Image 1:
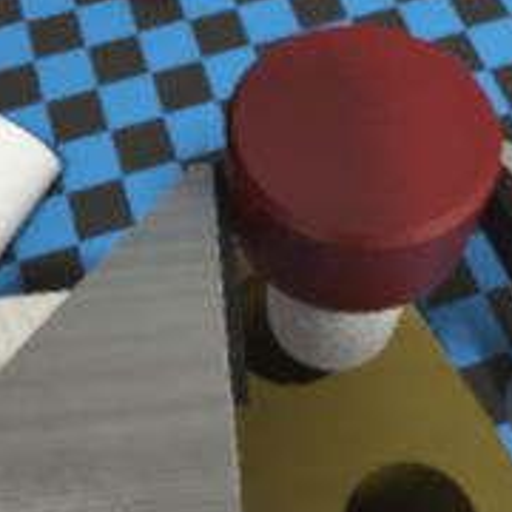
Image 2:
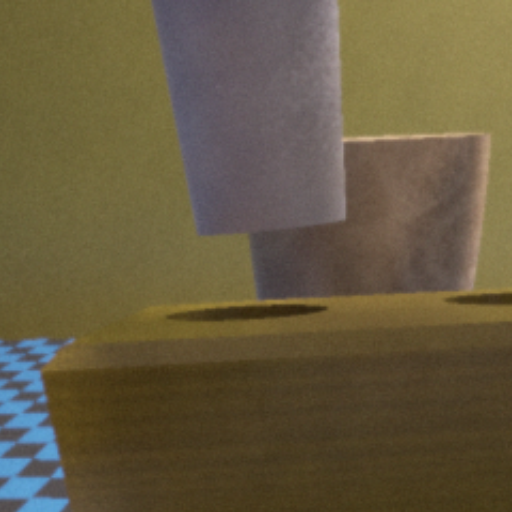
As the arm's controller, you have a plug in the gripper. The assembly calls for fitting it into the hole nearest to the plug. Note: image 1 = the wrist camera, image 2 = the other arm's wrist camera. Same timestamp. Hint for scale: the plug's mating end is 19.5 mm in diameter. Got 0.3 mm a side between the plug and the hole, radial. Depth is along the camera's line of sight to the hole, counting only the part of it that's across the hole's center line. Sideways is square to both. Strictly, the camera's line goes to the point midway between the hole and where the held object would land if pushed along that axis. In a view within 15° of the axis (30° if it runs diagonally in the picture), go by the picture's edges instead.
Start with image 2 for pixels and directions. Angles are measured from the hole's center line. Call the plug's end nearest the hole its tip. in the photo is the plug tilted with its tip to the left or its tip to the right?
right

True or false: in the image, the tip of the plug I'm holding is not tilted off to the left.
True

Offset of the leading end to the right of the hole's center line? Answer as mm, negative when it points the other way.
3.8

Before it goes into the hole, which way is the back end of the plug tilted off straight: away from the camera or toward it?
The back end is tilted 5° toward the camera.

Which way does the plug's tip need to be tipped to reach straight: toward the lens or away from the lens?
Toward the lens, by 5°.

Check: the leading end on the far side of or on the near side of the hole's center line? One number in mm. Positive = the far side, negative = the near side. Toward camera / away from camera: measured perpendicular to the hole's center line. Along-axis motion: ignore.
3.5
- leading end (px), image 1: x=331, y=308
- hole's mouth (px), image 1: x=289, y=322
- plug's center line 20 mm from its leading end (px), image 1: x=343, y=241
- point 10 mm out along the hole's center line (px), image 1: x=298, y=295
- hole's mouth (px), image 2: x=247, y=311
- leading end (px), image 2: x=271, y=226
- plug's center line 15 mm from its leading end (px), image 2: x=254, y=76
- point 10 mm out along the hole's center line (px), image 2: x=240, y=222
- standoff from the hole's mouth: 9.6 mm
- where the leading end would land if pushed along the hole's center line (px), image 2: x=277, y=308
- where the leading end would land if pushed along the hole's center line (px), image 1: x=320, y=333

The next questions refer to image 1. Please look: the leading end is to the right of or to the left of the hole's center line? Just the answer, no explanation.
right

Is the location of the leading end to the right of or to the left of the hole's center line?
right

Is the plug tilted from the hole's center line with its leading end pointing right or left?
right

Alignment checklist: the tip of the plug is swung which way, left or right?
right
